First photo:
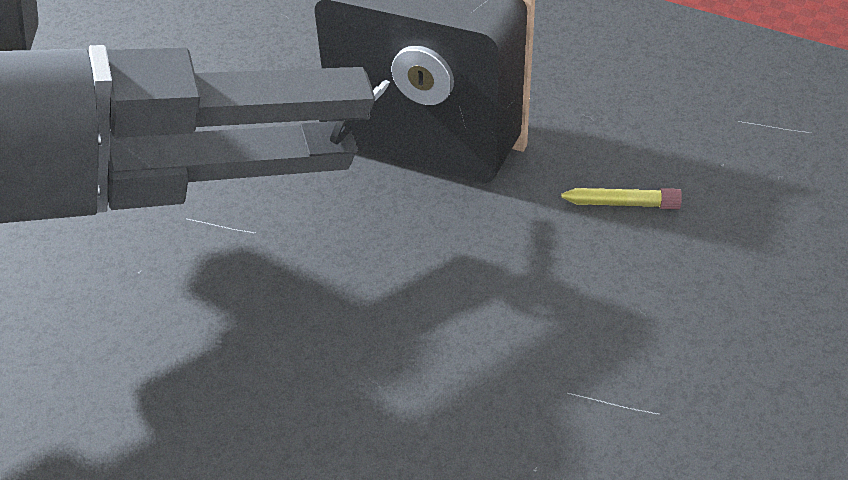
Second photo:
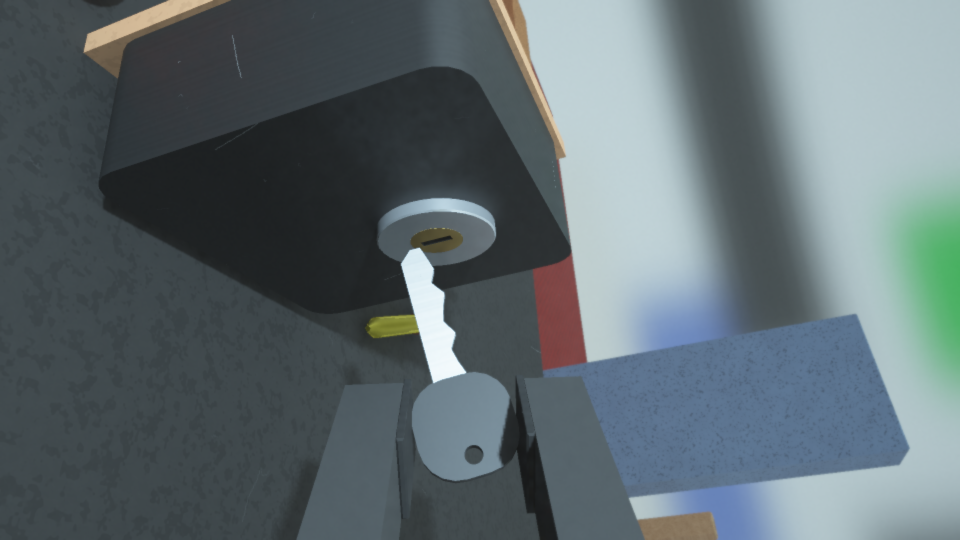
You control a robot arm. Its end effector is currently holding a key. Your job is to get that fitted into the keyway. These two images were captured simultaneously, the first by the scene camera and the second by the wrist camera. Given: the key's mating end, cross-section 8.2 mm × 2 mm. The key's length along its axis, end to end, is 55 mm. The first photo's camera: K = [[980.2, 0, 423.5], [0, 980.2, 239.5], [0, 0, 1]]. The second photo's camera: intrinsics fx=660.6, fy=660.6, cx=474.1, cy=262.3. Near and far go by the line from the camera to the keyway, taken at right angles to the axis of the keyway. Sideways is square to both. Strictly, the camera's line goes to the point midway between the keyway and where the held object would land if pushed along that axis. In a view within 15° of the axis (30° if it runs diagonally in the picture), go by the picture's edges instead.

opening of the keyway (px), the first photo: [420, 78]
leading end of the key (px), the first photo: [387, 82]
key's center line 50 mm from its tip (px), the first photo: [341, 125]
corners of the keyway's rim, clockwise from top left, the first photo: [418, 70], [422, 71], [423, 85], [418, 84]
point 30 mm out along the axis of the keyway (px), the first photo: [394, 113]
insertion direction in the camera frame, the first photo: [0.41, -0.65, 0.64]
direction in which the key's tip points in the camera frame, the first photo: [0.38, -0.50, 0.78]
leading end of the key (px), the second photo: [415, 251]
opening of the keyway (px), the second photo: [436, 240]
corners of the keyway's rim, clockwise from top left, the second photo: [420, 242], [449, 235], [453, 238], [424, 246]
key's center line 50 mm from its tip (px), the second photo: [472, 451]
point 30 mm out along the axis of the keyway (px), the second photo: [444, 347]
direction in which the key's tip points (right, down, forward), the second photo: [-0.28, -0.85, 0.45]
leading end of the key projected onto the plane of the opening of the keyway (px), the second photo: [413, 218]
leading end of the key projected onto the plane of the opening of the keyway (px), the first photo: [395, 72]

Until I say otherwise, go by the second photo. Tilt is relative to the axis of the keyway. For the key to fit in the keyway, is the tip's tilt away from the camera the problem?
Yes

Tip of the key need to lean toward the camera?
Yes

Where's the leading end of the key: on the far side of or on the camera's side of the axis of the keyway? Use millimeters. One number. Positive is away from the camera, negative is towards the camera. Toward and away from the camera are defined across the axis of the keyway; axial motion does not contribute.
-13

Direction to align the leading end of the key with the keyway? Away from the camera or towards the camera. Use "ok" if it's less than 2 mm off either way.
away

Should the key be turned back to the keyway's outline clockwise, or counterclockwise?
counterclockwise

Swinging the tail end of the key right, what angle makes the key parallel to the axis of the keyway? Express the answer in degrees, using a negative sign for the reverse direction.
-11

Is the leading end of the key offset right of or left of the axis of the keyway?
left
